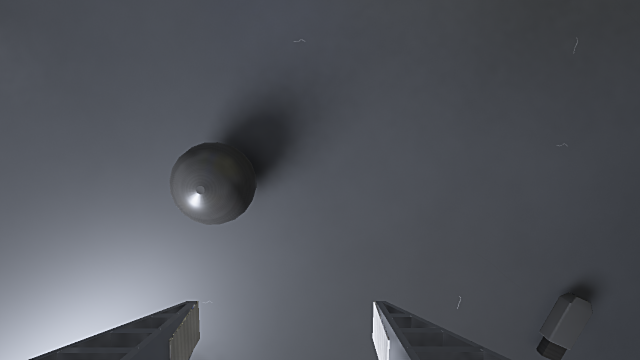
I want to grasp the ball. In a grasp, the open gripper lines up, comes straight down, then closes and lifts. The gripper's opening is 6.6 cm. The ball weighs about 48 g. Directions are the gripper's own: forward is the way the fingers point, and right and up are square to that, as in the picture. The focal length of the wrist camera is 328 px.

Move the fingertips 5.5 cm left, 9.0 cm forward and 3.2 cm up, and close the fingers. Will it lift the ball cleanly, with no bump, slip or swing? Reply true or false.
true
